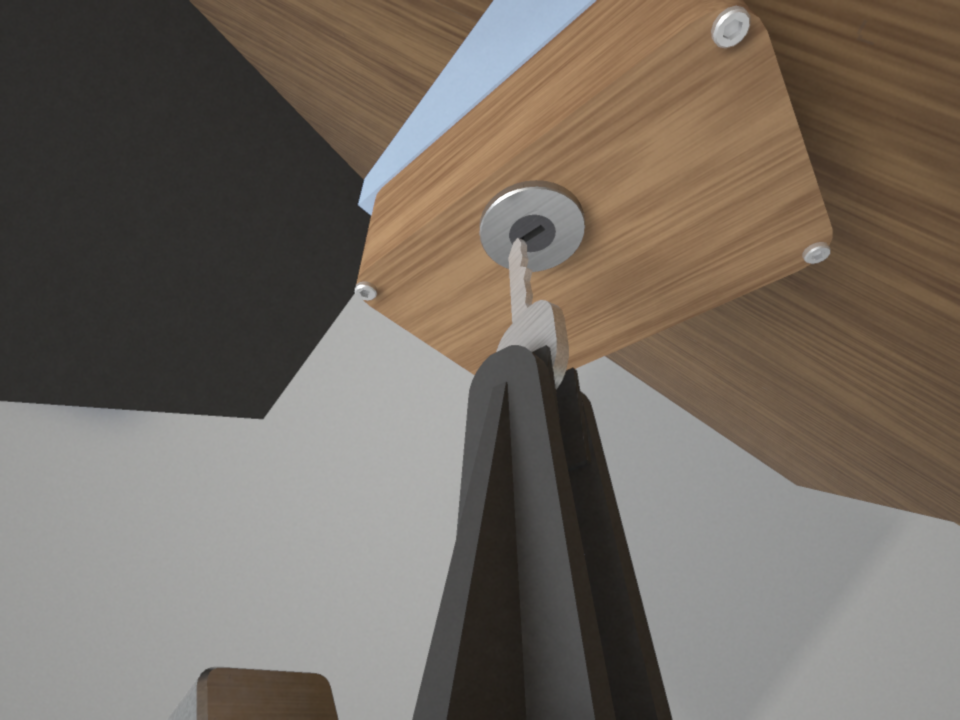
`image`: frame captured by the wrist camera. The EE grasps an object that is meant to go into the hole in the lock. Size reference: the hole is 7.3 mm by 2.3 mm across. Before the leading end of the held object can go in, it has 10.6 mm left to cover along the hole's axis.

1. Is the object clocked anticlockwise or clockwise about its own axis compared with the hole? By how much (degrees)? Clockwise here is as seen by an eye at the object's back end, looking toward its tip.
19 degrees anticlockwise

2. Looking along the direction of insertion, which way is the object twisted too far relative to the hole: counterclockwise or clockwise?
counterclockwise

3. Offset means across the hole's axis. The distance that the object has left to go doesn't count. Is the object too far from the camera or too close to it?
Too close to the camera, by 6.6 mm.

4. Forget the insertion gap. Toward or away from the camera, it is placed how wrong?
Too much toward the camera

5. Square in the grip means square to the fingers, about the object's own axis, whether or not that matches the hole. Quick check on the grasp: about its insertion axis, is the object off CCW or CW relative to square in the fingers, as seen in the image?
CCW

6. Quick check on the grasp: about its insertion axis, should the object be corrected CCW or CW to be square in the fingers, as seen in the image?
CW
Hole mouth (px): [532, 234]
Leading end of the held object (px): [518, 242]
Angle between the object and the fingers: 0 degrees
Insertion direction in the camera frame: [0.00, -0.79, 0.61]
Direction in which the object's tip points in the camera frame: [0.00, -0.79, 0.61]
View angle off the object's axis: 40 degrees
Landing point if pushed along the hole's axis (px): [516, 216]
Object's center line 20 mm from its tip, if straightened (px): [523, 299]
